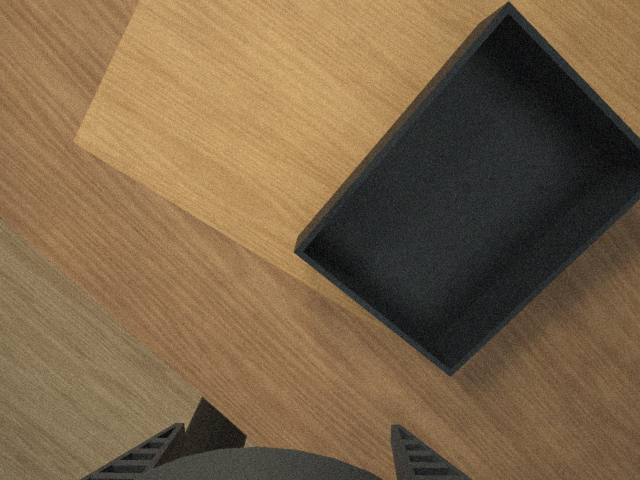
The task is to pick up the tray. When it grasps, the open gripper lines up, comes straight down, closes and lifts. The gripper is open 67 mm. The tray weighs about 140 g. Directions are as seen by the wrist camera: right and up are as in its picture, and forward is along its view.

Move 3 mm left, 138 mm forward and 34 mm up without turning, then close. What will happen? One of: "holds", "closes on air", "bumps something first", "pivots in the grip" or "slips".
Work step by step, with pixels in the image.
Open fingertips: (252, 281) and (349, 281)
Their height above the table: 15 mm
Way in: a finger hits the tray at (357, 294).
Answer: bumps something first
